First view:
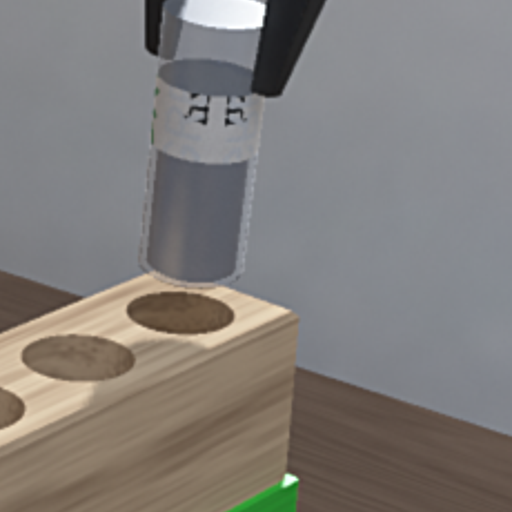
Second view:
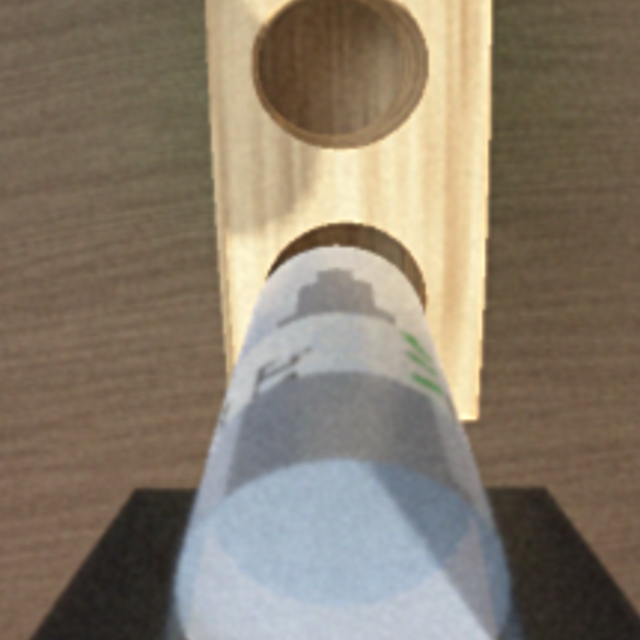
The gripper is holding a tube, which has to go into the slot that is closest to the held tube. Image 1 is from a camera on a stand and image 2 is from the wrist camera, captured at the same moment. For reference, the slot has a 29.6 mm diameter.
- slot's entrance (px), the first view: (180, 312)
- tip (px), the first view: (190, 268)
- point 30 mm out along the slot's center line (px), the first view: (186, 208)
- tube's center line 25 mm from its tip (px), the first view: (200, 181)
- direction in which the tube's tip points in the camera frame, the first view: [-0.11, 0.87, 0.47]
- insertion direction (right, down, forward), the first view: [-0.07, 0.89, 0.45]
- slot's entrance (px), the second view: (344, 302)
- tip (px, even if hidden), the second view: (337, 329)
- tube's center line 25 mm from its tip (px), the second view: (338, 388)
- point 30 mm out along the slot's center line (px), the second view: (358, 362)
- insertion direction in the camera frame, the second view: [-0.06, -0.47, 0.88]
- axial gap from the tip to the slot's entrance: 13.4 mm
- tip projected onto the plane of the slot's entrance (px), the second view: (333, 305)
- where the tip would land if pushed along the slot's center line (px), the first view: (187, 314)
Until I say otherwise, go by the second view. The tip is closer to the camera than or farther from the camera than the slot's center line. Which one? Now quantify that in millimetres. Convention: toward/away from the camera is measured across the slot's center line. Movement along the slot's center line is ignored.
0.0 mm
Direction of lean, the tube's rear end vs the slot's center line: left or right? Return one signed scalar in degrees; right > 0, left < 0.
-3
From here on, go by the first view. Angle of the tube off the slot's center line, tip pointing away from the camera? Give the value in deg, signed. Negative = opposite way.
2
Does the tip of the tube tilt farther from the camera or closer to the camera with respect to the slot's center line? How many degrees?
2 deg farther
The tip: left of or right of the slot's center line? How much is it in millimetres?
1.9 mm right
